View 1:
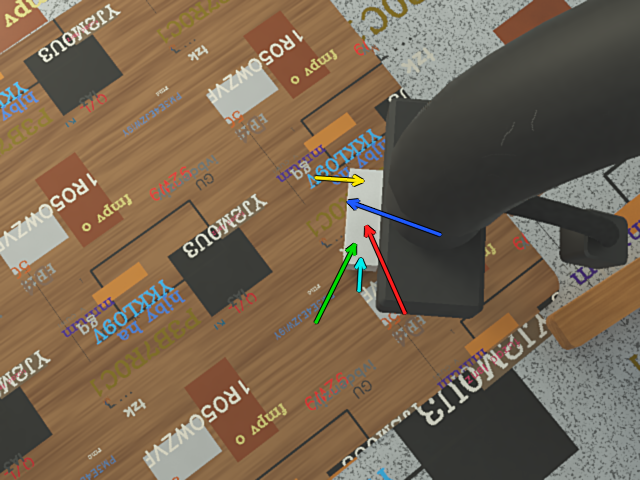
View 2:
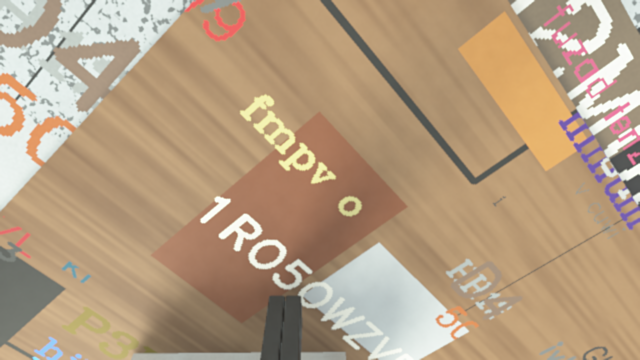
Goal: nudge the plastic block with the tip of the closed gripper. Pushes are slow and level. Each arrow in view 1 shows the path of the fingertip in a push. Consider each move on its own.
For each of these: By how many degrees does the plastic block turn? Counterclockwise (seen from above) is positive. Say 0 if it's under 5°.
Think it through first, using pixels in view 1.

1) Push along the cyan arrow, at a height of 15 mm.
Center of mass: (363, 220)
Path: (358, 290) to (360, 259)
The line of the push goes through the center of mass.
That leaves almost no lever to turn it.
Answer: 0

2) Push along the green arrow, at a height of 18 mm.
Center of mass: (363, 220)
Path: (316, 322) to (354, 245)
Looking along the push, its line passes 3 mm right of the center of mass.
That leaves almost no lever to turn it.
Answer: 0
